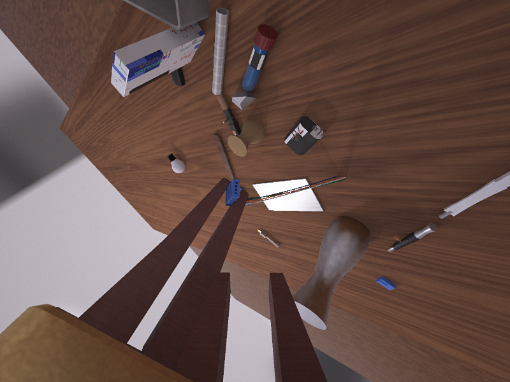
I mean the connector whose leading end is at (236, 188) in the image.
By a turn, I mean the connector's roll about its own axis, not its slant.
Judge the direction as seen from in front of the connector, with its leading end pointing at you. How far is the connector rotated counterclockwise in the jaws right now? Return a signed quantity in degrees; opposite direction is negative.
28

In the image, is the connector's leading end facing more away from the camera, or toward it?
Toward

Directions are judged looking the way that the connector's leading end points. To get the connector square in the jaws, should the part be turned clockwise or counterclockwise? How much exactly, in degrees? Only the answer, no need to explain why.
28 deg counterclockwise

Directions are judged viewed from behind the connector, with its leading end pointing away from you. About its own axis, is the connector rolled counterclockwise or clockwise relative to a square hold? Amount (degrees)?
28 deg clockwise

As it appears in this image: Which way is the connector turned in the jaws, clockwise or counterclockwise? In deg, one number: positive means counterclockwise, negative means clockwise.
28
